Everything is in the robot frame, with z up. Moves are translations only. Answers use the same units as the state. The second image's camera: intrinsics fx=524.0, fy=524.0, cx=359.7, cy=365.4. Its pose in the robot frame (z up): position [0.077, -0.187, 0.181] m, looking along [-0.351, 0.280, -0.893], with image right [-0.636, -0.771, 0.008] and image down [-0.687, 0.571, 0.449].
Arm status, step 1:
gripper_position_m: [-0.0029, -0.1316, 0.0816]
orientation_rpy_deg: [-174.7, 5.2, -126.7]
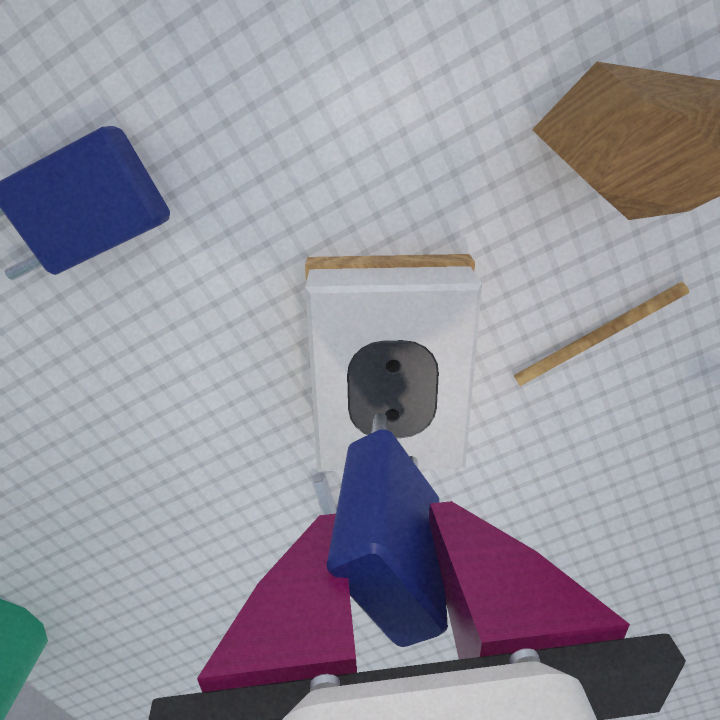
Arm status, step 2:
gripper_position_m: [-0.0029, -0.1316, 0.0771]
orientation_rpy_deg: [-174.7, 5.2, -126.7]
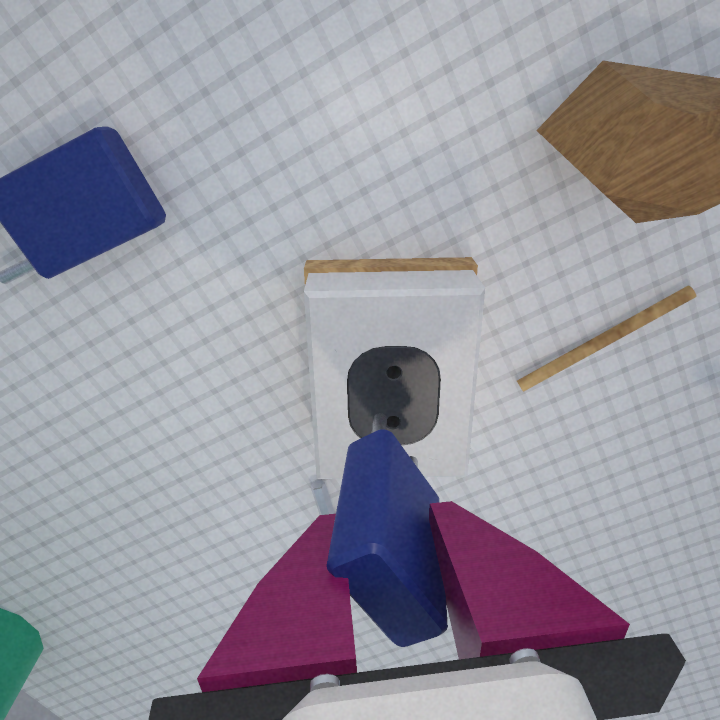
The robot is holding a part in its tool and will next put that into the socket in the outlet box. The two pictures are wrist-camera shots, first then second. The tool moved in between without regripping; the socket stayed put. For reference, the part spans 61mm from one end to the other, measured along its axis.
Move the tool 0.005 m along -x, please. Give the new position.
[-0.0079, -0.1316, 0.0771]

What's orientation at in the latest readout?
[-174.7, 5.2, -126.7]

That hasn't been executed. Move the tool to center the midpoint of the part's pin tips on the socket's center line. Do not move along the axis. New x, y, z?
[0.0042, -0.1370, 0.0771]
